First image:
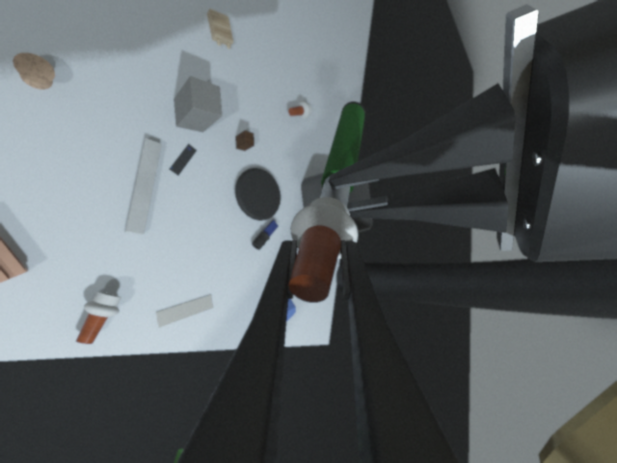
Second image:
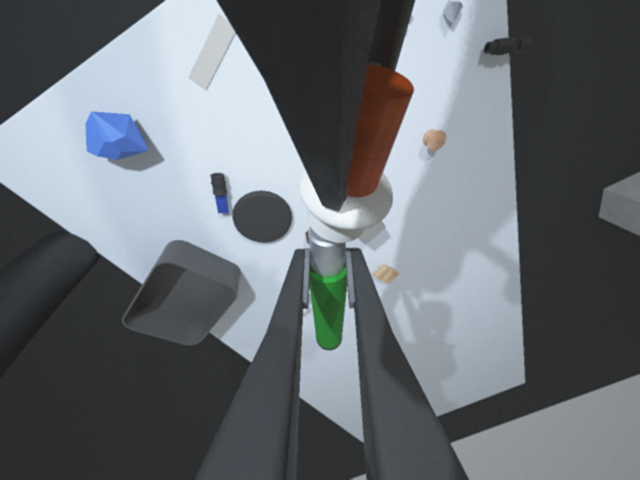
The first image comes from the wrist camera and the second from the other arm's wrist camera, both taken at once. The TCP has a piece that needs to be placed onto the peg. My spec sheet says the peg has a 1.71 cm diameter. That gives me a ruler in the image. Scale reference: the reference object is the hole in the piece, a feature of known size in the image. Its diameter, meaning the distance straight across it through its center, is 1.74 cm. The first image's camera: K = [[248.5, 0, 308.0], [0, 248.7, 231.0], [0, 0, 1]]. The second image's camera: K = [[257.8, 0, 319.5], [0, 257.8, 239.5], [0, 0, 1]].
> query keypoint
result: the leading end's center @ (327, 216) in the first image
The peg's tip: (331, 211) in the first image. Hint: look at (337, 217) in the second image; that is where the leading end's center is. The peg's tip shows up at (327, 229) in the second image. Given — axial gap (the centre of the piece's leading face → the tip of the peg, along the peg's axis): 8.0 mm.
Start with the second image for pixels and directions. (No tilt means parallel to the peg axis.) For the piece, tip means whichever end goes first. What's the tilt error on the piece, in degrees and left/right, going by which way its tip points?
11° left
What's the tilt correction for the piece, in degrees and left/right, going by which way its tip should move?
11° right
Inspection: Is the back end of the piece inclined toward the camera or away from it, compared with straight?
The back end is inclined 5° toward the camera.
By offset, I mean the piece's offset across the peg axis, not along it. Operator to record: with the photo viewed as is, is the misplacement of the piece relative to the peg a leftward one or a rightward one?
Rightward
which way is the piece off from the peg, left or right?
right
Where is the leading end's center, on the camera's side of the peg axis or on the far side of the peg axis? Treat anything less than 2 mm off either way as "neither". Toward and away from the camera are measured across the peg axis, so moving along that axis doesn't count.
neither
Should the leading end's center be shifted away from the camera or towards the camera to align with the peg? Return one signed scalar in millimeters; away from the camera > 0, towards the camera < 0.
0.8
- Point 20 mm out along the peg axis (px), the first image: (325, 237)
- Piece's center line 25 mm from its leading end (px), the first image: (320, 244)
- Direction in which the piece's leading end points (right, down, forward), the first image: [0.20, -0.59, 0.79]
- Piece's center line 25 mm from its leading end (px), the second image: (352, 171)
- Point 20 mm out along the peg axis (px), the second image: (327, 194)
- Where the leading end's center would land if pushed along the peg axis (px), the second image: (336, 230)
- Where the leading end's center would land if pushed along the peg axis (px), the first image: (330, 206)
